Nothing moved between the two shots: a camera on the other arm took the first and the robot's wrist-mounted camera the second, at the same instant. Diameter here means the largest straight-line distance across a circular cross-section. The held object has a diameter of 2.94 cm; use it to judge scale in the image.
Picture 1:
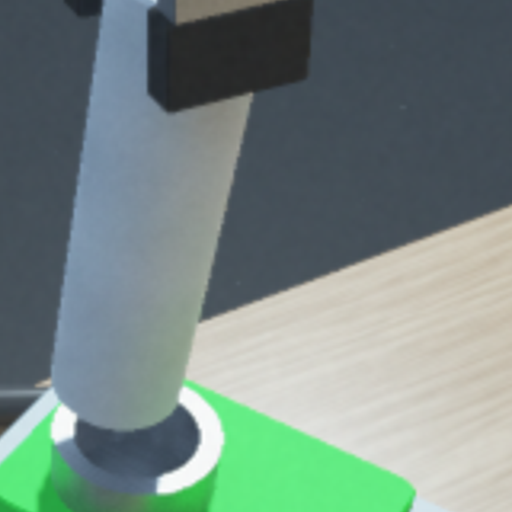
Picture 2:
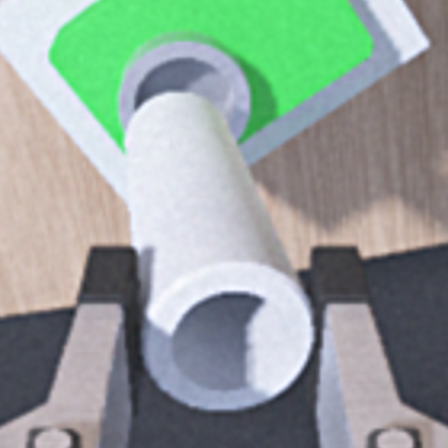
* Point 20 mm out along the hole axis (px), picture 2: (185,130)
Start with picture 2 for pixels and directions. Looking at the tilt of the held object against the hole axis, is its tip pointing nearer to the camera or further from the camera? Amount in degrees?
Further, 3°
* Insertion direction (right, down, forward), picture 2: [-0.07, -0.39, 0.92]
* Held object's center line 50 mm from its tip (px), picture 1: (148,207)
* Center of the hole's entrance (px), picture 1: (137,432)
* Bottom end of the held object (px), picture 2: (178,142)
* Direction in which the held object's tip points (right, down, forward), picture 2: [-0.13, -0.34, 0.93]
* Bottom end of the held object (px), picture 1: (115,381)
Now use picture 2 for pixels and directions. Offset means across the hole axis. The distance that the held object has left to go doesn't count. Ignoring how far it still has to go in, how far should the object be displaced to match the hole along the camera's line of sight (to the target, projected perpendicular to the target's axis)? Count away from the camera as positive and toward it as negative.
-5 mm
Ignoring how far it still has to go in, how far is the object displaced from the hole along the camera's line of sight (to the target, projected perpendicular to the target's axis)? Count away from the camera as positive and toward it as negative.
+5 mm
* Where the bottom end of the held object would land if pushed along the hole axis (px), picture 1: (112,431)
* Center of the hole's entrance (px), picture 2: (184,105)
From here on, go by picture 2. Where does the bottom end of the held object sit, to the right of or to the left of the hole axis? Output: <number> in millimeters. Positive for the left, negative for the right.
+2
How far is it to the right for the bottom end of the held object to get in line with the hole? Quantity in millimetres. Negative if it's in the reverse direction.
+2
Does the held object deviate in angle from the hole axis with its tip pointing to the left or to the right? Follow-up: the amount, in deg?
Left, 4°
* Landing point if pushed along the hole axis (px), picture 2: (177,123)
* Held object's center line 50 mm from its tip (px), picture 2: (196,214)
